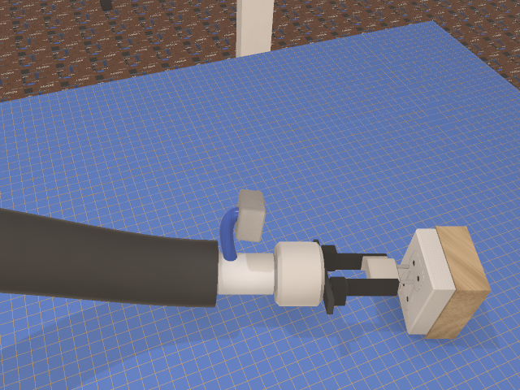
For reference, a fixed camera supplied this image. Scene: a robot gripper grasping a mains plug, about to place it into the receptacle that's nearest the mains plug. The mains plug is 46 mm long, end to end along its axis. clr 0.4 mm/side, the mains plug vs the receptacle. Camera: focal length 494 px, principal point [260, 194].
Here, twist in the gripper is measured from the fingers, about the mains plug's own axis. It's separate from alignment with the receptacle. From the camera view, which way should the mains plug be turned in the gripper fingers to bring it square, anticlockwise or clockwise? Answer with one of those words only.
anticlockwise

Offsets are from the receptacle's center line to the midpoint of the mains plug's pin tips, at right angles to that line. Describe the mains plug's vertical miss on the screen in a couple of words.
Too far down

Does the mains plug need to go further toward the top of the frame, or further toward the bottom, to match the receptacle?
Further toward the top
